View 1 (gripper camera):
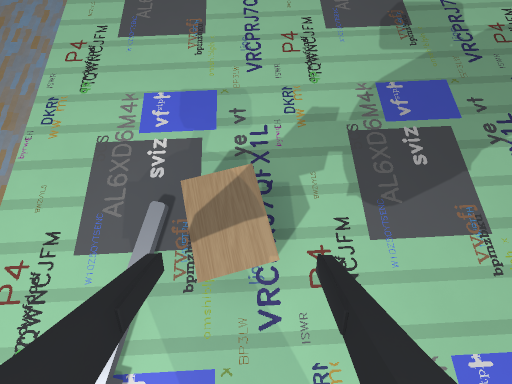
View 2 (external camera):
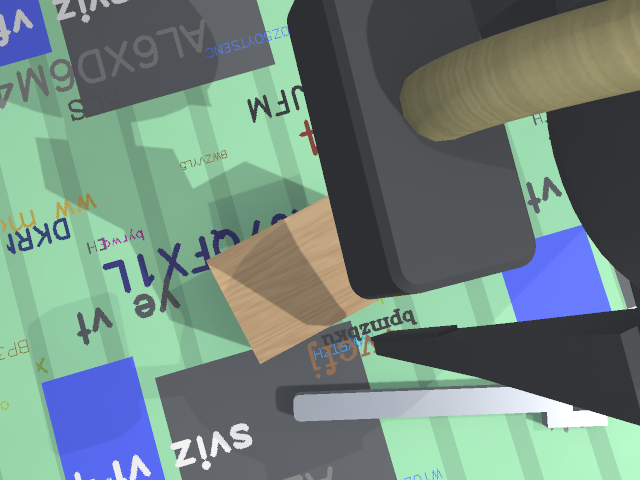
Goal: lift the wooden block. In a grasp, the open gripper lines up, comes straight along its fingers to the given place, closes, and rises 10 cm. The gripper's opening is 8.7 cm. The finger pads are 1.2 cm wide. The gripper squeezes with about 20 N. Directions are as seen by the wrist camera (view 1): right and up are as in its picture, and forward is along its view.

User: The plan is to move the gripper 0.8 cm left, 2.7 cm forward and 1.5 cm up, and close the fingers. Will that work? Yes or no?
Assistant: Yes

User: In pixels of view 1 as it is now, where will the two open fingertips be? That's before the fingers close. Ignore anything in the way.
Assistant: [168, 227] and [293, 228]
